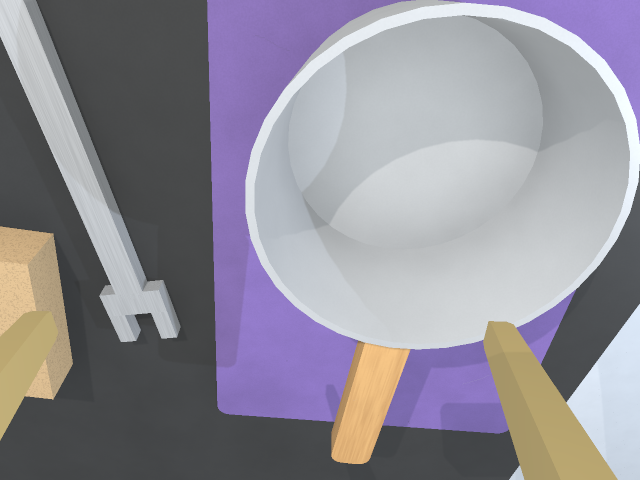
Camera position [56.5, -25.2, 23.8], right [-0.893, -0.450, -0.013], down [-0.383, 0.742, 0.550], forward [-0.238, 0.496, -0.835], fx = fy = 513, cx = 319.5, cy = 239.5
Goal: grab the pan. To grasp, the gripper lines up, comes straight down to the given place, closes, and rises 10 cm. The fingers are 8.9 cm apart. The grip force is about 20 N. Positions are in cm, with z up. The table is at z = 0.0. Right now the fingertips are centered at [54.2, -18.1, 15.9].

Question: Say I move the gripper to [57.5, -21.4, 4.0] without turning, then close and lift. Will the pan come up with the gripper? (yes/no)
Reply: no

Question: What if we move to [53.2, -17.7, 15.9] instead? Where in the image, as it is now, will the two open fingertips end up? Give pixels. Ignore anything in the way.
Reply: [97, 351] and [511, 360]

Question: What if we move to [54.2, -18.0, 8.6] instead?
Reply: [154, 169] and [426, 176]
